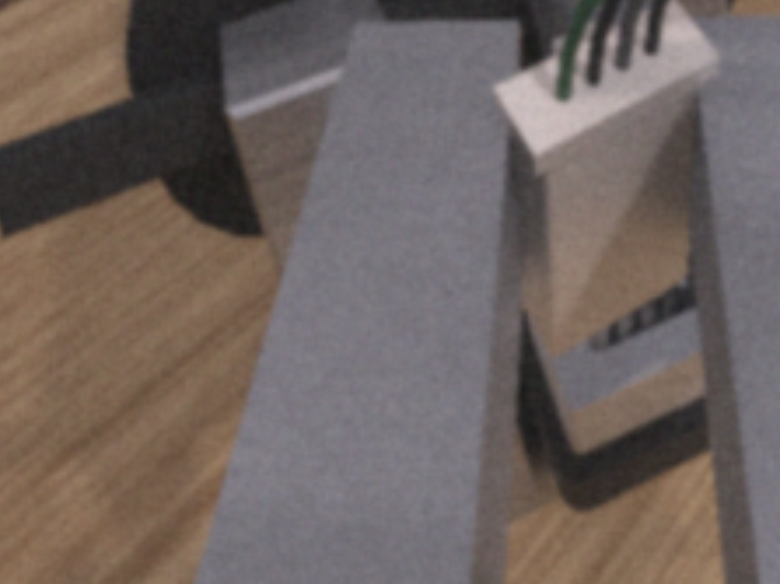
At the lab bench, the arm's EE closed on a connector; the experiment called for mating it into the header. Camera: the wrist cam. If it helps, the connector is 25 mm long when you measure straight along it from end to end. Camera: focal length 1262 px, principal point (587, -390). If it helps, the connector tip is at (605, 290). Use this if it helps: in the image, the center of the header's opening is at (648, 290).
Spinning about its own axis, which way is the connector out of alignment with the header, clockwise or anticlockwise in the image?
It's out anticlockwise.
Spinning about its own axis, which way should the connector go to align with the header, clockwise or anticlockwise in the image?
It should go clockwise.
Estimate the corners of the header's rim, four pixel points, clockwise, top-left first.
(567, 289), (700, 229), (729, 291), (592, 355)
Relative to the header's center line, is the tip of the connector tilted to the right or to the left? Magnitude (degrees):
left, 1 degree
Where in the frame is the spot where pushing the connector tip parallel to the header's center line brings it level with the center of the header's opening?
(607, 345)
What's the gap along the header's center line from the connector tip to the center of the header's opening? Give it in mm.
11.1 mm
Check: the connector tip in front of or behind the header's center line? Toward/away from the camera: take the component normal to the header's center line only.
in front
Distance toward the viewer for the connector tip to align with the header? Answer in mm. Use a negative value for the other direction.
-4.0
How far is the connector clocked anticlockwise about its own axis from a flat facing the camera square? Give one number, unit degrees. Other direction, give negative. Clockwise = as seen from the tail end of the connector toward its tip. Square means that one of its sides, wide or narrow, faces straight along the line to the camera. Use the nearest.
32
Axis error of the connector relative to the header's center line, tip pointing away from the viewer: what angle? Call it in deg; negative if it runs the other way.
-7
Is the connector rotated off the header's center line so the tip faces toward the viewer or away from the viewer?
toward
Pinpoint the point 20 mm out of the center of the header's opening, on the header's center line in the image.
(652, 179)
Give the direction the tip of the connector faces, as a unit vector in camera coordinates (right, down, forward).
[0.00, 0.82, 0.58]
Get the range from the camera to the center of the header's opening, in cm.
11.3 cm
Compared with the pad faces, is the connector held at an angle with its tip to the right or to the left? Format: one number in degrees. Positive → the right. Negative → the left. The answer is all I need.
-1
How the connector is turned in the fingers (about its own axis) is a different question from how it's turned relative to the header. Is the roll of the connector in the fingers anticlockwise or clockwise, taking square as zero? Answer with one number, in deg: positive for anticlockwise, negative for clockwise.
30
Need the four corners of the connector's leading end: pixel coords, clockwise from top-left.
(521, 302), (654, 224), (688, 278), (553, 361)
